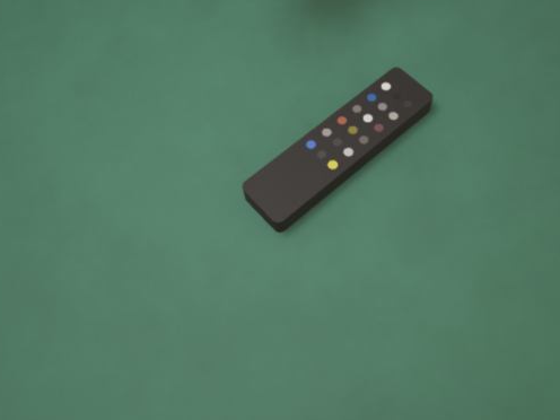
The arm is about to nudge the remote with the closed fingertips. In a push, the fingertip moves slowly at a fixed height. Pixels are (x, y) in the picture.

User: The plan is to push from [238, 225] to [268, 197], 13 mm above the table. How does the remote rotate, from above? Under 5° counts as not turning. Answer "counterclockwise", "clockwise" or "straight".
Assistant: straight
